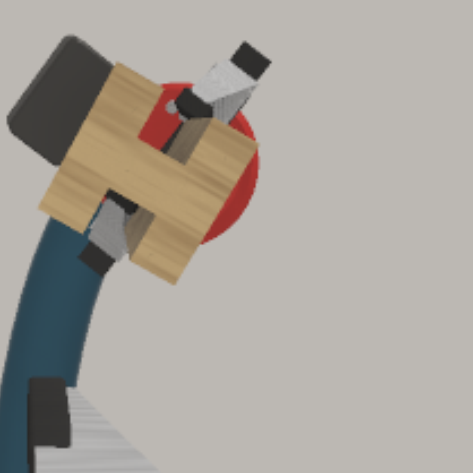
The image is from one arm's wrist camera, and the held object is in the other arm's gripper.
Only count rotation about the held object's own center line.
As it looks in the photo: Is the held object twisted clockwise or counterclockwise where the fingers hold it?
Counterclockwise
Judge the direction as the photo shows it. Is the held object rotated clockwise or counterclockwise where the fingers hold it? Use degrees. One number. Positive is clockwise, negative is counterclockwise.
-8
